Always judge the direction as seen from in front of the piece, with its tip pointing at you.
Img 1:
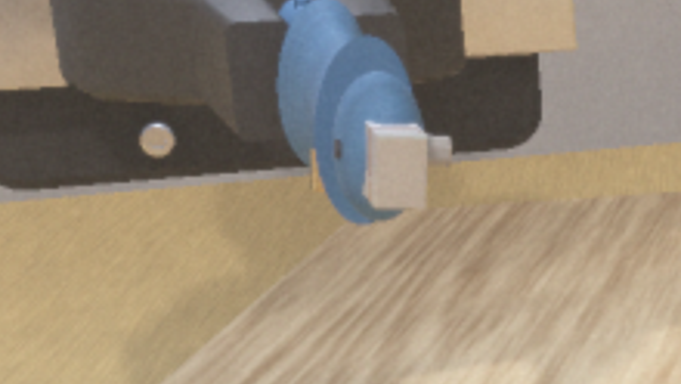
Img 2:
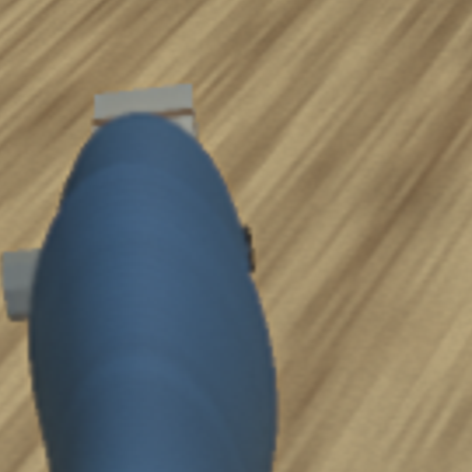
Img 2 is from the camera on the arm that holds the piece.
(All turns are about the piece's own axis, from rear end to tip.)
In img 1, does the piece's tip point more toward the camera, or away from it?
Toward
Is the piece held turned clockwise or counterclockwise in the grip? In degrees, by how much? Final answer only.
7° clockwise
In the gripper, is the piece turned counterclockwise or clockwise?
Clockwise
